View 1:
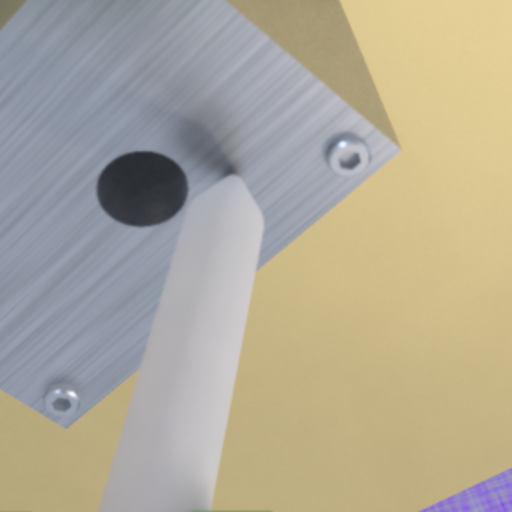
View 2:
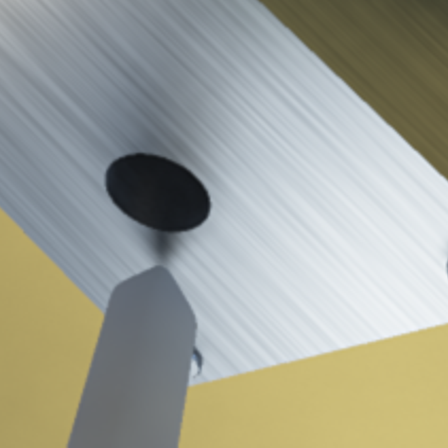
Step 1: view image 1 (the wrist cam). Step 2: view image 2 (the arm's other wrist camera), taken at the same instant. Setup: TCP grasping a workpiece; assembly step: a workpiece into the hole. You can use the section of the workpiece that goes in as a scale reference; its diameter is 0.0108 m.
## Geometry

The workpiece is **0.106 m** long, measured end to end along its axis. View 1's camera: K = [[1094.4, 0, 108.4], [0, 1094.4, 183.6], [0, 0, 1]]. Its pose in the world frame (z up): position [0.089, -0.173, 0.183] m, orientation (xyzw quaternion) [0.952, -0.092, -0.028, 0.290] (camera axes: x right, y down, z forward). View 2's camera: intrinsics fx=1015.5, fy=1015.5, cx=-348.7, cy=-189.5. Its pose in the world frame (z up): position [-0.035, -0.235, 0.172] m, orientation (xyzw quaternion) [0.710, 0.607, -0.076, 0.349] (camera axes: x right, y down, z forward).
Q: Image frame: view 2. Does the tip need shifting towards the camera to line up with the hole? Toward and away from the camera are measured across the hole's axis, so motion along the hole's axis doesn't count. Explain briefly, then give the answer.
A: View 2: tip at (161, 274), hole at (156, 193)
View 1: tip at (233, 183), hole at (142, 189)
Let g be the gap along the axis, d the offset away from view 2's camera, and s the offset to the right in view 2
s ≈ 2.8 mm
In view 2 it looks 10.5 mm out along the axis: 0.69 g + 0.73 d - 0.01 s = 10.5
In view 1 it looks 13.1 mm across the axis (right is positive): 1.0 d + 0.09 s = 13.1
Solving: g = 1.7 mm, d = 12.8 mm
Final answer: yes
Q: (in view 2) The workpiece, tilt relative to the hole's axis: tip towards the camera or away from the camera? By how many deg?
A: away, 13°
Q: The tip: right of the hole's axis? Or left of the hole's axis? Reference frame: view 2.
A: right
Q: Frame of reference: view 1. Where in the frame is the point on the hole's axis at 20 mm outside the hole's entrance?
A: (146, 275)
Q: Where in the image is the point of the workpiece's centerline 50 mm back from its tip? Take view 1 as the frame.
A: (172, 438)
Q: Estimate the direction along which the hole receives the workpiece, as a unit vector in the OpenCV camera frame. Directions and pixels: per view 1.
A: [0.00, -0.56, 0.83]
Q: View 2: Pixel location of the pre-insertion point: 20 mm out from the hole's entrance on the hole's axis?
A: (130, 302)
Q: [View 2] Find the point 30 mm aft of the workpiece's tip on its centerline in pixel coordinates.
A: (129, 417)
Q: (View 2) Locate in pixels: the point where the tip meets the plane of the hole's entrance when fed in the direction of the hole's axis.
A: (163, 265)
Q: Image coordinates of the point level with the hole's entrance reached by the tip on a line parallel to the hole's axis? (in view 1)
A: (232, 176)
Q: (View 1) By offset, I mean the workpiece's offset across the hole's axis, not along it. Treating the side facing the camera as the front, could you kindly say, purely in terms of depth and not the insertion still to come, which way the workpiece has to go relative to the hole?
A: Toward the back
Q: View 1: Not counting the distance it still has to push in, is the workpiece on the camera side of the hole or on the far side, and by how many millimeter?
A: On the camera side, 0.6 mm.
